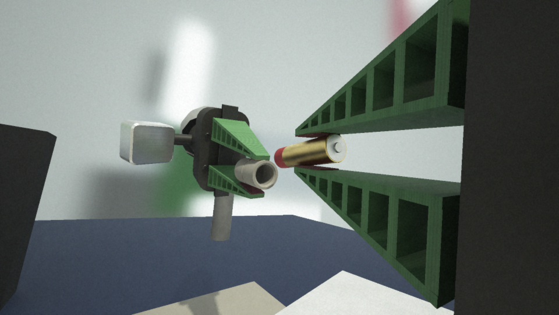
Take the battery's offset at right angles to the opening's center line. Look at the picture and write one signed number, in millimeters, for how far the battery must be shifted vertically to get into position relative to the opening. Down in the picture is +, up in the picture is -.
+13.9 mm
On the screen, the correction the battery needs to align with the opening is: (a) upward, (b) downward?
(b) downward
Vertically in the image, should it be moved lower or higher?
Lower
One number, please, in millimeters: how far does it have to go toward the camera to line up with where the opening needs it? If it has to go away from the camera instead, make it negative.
+4.1 mm
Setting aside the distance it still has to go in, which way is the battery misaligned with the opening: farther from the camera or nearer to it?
Farther
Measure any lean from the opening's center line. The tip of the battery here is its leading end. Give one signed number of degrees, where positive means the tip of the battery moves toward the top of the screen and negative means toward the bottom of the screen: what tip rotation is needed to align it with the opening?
8
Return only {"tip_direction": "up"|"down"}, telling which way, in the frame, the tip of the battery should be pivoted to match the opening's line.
{"tip_direction": "up"}
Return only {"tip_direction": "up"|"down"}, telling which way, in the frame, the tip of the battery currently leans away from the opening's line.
{"tip_direction": "down"}
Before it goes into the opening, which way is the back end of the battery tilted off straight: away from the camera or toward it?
The back end is tilted 6° toward the camera.
